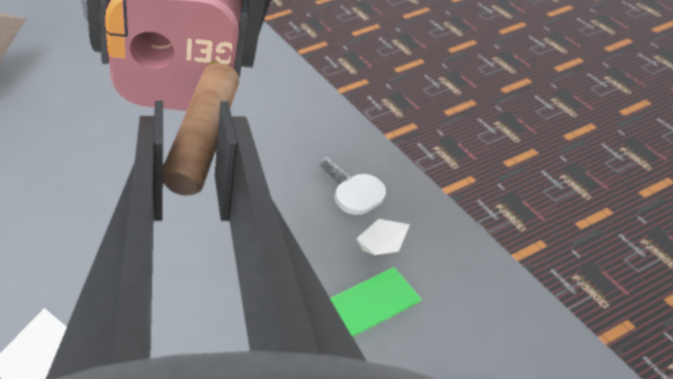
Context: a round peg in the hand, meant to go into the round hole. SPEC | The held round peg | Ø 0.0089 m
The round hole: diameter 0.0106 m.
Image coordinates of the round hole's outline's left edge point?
(129, 46)

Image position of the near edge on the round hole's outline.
(154, 32)

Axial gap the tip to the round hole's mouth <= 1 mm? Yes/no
yes

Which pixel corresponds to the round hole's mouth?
(151, 50)

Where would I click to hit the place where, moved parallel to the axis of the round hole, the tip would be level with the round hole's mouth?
(221, 74)

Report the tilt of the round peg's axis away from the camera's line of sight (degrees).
40

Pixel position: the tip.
(221, 75)

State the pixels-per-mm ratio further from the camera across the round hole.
3.5

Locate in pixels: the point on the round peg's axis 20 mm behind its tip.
(199, 133)

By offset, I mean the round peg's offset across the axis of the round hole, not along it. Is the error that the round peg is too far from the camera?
Yes

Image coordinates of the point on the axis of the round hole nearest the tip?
(151, 52)

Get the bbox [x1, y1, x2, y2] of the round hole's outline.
[129, 31, 174, 69]

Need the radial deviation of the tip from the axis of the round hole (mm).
17
